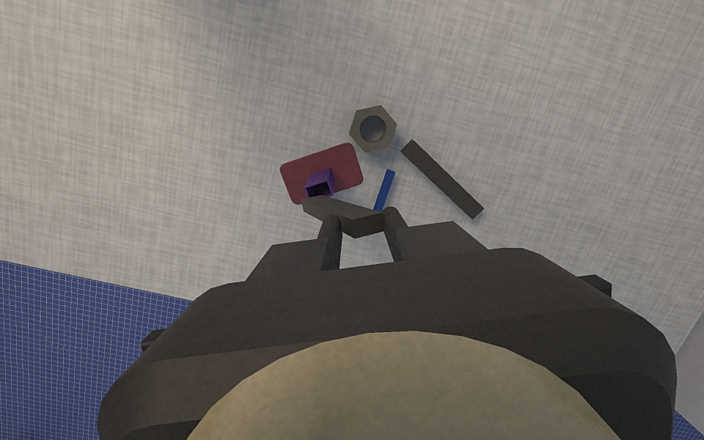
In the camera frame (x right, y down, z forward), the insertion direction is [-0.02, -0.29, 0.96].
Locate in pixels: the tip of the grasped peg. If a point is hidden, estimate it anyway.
(312, 203)
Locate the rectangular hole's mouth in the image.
(318, 191)
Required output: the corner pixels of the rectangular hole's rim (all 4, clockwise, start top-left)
(305, 188), (326, 181), (331, 194), (310, 201)
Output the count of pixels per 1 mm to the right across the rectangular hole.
1.2
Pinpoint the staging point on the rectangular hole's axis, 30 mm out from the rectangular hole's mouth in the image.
(315, 199)
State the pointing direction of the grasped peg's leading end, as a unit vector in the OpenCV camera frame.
[-0.36, -0.15, 0.92]
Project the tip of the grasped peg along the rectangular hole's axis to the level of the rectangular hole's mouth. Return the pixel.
(315, 194)
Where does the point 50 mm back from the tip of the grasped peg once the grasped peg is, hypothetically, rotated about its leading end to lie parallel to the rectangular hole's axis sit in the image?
(305, 223)
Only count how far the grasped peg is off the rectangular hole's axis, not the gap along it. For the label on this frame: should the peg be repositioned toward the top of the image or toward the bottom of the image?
Top
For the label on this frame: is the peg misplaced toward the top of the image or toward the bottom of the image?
Bottom
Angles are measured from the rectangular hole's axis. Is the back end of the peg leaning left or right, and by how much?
Right, 20°
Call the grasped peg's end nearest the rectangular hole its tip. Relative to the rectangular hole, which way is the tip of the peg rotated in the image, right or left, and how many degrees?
Left, 20 degrees
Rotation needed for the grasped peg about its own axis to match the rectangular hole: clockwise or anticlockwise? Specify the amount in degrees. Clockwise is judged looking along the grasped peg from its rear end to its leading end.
anticlockwise, 10°
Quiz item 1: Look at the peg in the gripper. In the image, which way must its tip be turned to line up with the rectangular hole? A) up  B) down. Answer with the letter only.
A
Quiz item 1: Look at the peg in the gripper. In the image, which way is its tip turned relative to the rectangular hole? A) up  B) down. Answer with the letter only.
B
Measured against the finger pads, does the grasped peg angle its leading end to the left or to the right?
left
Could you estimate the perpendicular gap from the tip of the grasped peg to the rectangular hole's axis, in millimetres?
3.4 mm
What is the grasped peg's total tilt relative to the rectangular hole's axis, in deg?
22°
